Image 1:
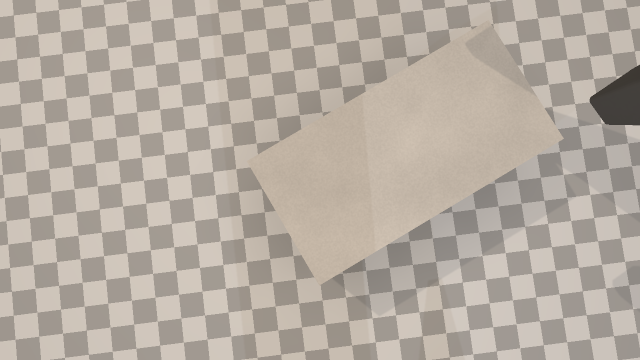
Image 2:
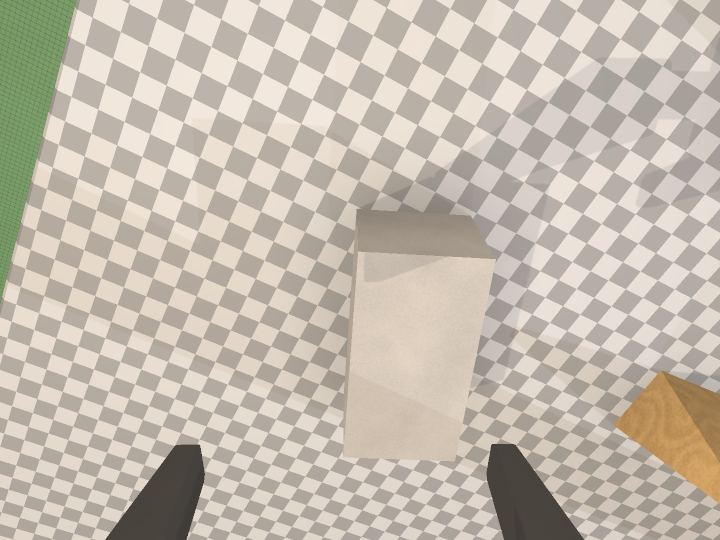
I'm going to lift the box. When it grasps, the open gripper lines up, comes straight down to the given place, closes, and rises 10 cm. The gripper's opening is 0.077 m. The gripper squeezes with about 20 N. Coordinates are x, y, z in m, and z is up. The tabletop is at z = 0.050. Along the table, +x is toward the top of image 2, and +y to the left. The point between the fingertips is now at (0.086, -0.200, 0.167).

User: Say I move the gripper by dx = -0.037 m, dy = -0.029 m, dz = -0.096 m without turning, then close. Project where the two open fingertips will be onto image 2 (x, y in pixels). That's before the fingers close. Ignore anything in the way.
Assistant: (328, 357) and (493, 358)

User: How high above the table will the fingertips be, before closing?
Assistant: 0.021 m

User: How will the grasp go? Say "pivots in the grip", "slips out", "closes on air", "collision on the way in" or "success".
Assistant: success

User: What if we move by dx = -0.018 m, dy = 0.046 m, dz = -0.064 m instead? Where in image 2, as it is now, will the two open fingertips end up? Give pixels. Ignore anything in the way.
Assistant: (129, 369) and (327, 369)

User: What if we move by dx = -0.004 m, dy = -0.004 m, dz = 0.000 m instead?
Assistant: (218, 469) and (500, 469)

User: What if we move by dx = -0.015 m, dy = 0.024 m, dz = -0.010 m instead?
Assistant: (136, 472) and (395, 471)
